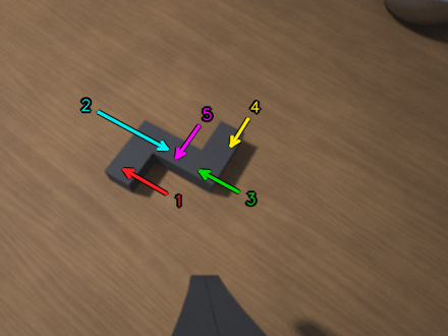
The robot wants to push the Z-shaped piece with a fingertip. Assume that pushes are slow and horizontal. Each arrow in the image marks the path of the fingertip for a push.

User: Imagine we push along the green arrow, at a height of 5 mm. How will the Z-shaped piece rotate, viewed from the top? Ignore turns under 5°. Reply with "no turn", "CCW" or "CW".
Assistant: no turn
